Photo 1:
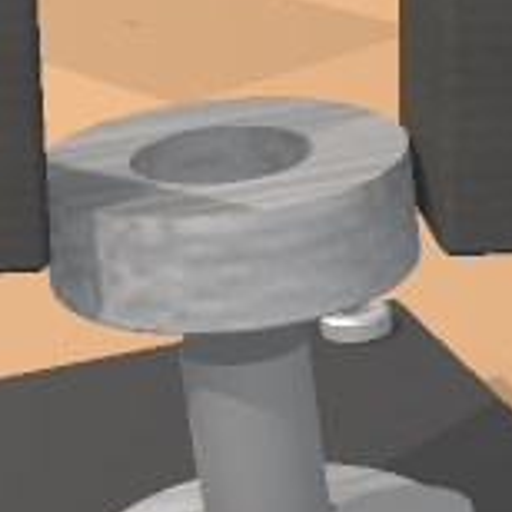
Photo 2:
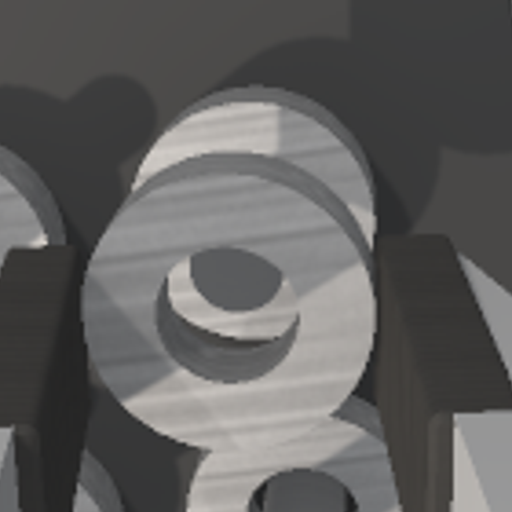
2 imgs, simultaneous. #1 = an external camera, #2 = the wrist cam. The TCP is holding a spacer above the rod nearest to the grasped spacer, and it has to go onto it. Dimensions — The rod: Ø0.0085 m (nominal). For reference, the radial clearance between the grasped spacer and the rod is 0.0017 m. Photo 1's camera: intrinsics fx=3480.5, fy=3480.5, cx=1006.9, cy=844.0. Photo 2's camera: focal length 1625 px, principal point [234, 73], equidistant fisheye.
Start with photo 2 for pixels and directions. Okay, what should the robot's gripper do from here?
It's lined up and straight, so slide it straight on.
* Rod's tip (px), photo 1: [242, 341]
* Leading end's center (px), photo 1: [238, 269]
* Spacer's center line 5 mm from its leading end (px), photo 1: [228, 197]
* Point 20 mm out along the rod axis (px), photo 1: [199, 48]
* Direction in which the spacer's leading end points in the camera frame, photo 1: [0.03, 0.87, 0.50]
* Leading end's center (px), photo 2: [235, 285]
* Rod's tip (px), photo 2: [236, 267]
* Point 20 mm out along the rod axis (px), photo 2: [212, 346]
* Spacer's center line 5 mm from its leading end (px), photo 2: [230, 304]
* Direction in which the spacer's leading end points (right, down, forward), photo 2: [0.09, -0.19, 0.98]
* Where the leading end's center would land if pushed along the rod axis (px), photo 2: [241, 268]
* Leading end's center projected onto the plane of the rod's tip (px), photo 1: [248, 340]
